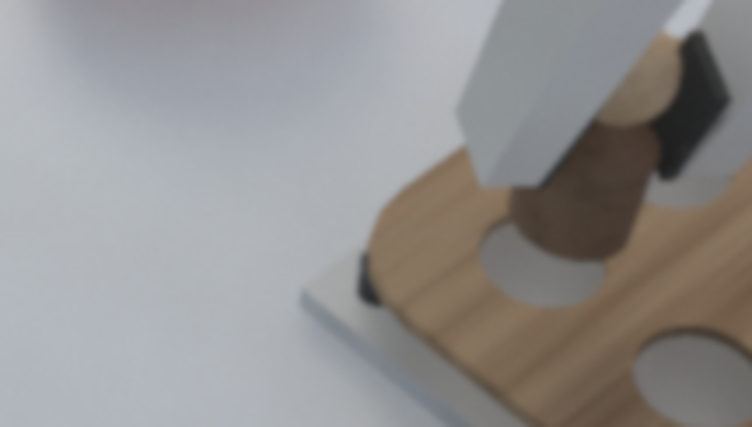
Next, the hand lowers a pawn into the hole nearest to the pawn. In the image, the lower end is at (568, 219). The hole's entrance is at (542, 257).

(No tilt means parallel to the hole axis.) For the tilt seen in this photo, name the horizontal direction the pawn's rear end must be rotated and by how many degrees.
Left, 6.2°

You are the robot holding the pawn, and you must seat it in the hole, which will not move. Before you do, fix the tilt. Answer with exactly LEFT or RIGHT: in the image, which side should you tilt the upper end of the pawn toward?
LEFT

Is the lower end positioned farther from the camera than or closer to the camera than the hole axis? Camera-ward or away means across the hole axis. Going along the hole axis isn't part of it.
Closer

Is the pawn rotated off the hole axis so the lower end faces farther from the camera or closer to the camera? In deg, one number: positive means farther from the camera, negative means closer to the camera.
-5.0

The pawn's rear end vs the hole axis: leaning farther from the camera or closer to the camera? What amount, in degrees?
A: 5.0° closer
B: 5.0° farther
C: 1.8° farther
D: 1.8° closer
B
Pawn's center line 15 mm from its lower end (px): (599, 129)
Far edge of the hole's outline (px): (551, 211)
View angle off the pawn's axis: 47.7°
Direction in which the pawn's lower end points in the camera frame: [-0.09, 0.80, 0.59]
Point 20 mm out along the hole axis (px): (562, 146)
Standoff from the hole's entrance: 12 mm
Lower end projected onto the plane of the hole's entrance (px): (556, 284)
